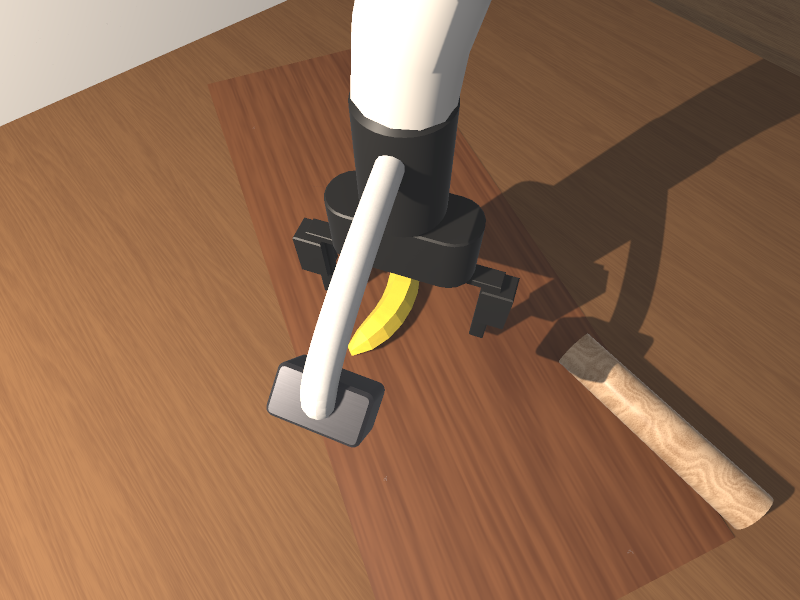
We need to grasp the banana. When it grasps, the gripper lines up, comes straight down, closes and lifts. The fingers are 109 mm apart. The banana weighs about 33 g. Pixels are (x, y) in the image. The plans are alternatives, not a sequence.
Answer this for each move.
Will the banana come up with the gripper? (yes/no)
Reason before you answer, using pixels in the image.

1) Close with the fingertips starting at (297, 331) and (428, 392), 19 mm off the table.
Way in: clear.
Between the pads: nothing. They close 19 mm to the side of it.
Answer: no

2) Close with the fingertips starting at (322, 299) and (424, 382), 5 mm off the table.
Way in: clear.
The fingers overlap it by 16 mm from their tips.
Width at the pads: 22 mm
Once gripped, the pads press on it about 10° from head-on.
Weight: about 33 g
Center of mass: (392, 301), 35 mm horizontally from the middle of where it's gripped
The pads can hold that.
Answer: yes

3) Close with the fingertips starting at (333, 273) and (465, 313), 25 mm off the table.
Way in: clear.
Between the pads: nothing. They close 2 mm short of it.
Answer: no

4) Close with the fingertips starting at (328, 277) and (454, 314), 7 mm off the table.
Way in: clear.
The fingers overlap it by 15 mm from their tips.
Width at the pads: 25 mm
Once gripped, the pads press on it head-on.
Weight: about 33 g
Center of mass: (392, 301), 7 mm horizontally from the middle of where it's gripped
The pads can hold that.
Answer: yes
